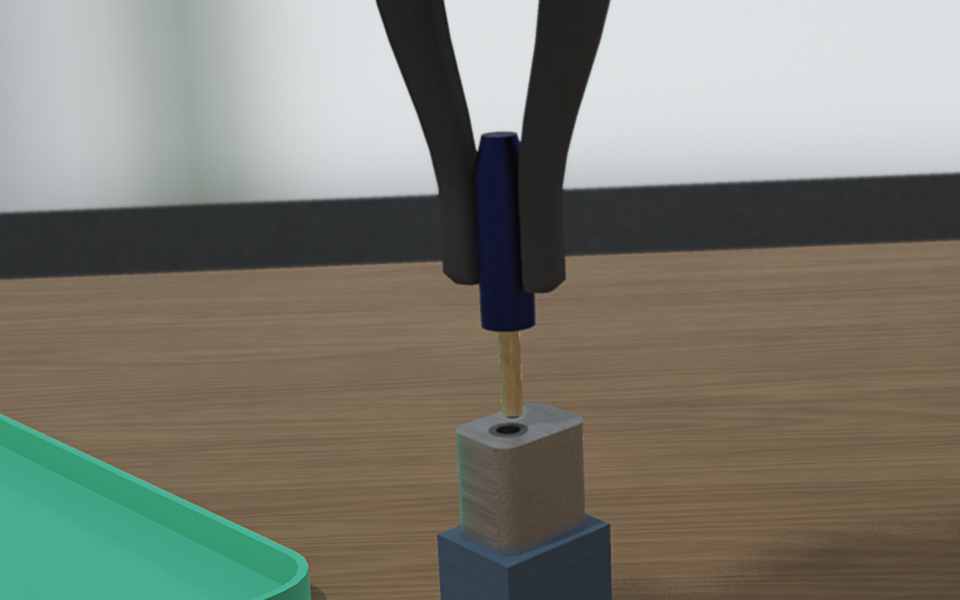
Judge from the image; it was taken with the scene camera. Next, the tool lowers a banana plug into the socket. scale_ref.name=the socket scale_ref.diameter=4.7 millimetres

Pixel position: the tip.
(513, 416)

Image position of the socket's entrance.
(508, 430)

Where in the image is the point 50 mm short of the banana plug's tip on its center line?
(500, 153)

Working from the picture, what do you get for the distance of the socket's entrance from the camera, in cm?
29.8 cm

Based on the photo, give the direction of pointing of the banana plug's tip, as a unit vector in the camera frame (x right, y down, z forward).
[0.05, 0.96, 0.26]

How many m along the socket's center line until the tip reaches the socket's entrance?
0.002 m

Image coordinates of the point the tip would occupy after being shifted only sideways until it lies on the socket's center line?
(507, 419)

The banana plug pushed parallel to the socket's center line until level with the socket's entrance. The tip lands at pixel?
(513, 426)

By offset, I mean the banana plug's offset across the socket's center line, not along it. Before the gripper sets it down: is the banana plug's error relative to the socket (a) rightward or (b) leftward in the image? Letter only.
a

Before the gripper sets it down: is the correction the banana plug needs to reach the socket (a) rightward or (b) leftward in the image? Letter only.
b

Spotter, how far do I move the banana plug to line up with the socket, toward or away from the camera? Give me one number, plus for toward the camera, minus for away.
+2 mm

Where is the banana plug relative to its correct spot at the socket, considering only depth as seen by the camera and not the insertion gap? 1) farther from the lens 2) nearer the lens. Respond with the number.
1

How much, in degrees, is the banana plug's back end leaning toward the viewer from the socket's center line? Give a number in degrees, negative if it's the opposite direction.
-1

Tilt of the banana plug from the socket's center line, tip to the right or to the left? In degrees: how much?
0 degrees

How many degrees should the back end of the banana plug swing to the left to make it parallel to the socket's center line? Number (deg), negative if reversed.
0
